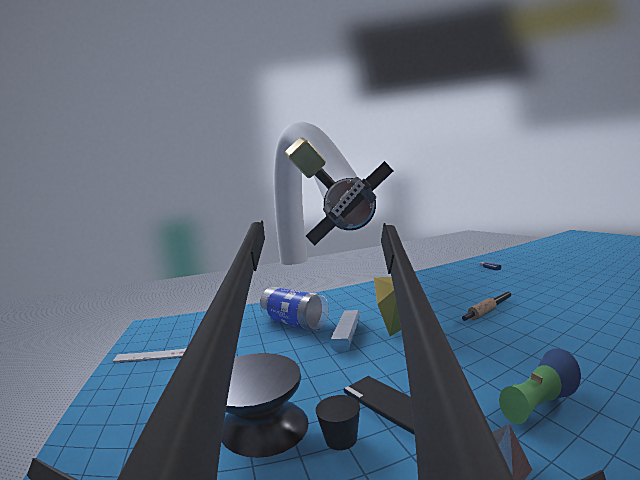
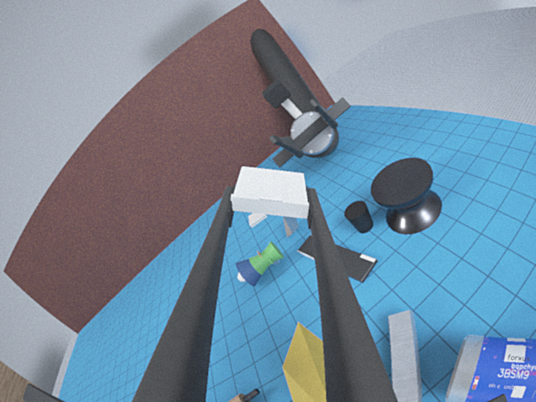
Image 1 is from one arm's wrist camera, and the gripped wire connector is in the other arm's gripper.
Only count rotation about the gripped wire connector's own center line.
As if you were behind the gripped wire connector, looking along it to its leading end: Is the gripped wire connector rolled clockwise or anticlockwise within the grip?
Clockwise
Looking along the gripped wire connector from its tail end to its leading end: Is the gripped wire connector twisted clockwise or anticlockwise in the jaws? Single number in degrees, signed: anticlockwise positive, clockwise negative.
-5
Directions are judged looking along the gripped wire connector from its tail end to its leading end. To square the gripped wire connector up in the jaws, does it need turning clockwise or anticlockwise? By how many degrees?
5 degrees anticlockwise
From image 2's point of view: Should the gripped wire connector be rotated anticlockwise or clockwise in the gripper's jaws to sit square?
Anticlockwise
